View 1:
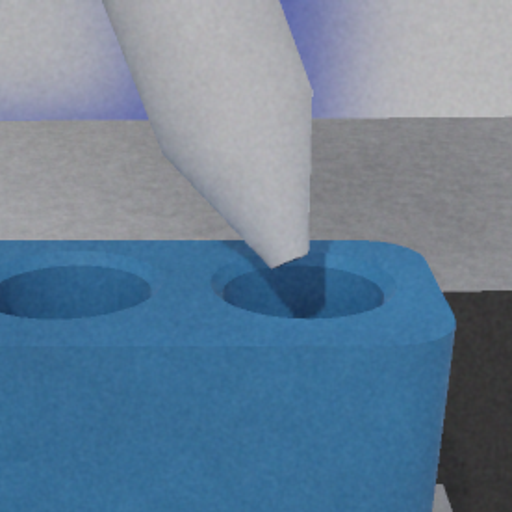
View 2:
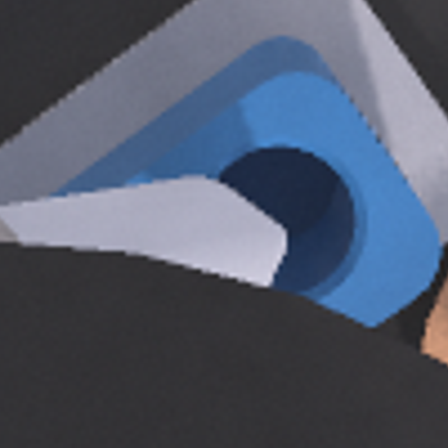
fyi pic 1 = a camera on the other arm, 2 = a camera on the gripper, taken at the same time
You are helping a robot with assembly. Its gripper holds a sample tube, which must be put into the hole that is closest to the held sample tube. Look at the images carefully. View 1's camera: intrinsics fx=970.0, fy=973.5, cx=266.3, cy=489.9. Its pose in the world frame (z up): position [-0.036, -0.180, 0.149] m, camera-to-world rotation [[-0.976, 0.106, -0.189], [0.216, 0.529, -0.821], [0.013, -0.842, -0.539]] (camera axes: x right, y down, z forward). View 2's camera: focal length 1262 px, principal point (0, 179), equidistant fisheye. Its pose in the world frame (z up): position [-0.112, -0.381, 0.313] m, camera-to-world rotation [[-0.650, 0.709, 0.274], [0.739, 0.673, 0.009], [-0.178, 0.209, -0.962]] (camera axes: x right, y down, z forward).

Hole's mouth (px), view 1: (303, 282)
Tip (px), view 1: (289, 261)
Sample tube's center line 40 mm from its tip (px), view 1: (201, 29)
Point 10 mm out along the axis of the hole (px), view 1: (305, 225)
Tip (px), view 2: (270, 240)
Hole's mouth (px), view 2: (279, 224)
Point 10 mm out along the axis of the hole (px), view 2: (281, 238)
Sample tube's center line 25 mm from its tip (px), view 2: (195, 259)
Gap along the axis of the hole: 3.9 mm
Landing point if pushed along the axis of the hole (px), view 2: (270, 234)
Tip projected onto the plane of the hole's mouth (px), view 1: (289, 283)
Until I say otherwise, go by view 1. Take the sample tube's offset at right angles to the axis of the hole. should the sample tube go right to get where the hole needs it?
yes
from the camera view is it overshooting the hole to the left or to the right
to the left
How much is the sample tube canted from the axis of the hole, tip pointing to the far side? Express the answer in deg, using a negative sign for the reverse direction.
-22.6
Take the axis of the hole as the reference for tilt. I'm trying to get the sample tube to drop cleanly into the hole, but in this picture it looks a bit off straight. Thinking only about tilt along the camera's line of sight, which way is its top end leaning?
Away from the camera
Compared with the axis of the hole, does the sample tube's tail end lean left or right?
Left
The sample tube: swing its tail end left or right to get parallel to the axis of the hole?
Right
